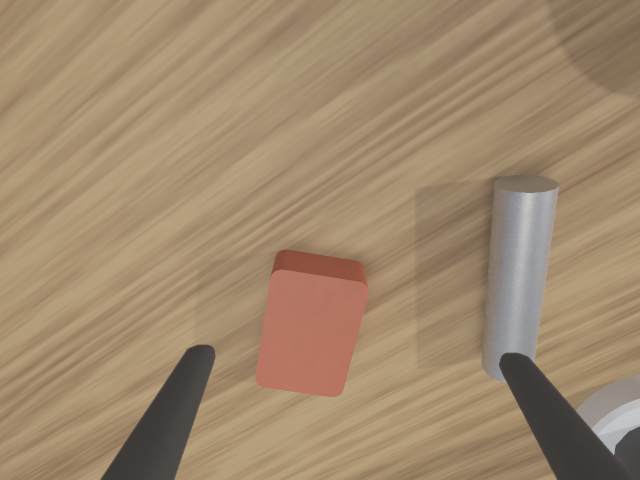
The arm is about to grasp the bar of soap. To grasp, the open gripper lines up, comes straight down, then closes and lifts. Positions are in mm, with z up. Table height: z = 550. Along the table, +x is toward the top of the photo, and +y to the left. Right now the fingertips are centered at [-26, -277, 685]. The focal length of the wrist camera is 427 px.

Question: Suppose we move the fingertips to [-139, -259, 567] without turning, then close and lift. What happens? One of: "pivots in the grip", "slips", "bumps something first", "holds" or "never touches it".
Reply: holds

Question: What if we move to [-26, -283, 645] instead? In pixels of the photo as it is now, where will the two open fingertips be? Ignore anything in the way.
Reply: [259, 275] and [472, 280]

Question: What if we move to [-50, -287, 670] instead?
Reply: [266, 384] and [499, 390]

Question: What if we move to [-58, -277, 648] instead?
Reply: [248, 357] and [446, 362]

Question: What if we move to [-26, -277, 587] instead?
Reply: [265, 213] and [420, 217]

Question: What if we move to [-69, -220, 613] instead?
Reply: [133, 322] and [293, 326]

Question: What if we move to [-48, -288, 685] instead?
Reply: [264, 417] and [527, 424]
